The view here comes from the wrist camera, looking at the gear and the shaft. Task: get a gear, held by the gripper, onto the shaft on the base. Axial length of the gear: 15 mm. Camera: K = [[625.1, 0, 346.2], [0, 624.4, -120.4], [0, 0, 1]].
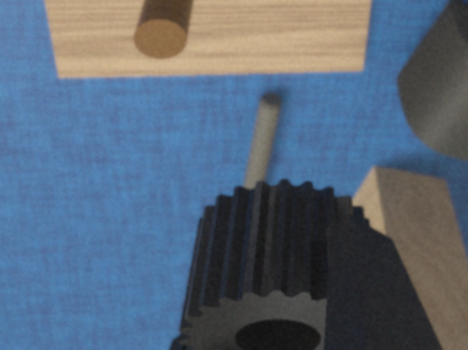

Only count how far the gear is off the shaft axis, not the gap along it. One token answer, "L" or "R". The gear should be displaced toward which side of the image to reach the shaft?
L
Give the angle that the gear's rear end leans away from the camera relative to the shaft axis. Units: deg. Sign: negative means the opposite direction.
5
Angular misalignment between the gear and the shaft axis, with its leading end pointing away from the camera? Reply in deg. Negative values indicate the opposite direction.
-5
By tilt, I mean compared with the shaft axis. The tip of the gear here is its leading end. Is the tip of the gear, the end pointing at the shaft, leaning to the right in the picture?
Yes
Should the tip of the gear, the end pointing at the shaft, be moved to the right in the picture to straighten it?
No
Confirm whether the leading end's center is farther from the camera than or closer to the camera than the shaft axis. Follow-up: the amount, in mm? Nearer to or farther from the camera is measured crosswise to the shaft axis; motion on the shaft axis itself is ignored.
1.2 mm farther
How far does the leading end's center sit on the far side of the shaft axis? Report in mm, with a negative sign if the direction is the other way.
1.2
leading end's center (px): [284, 229]
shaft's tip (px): [160, 39]
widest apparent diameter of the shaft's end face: 54 px
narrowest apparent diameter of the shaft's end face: 40 px
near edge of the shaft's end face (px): [161, 19]
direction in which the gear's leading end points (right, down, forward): [-0.02, -0.54, 0.84]
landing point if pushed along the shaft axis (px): [280, 49]
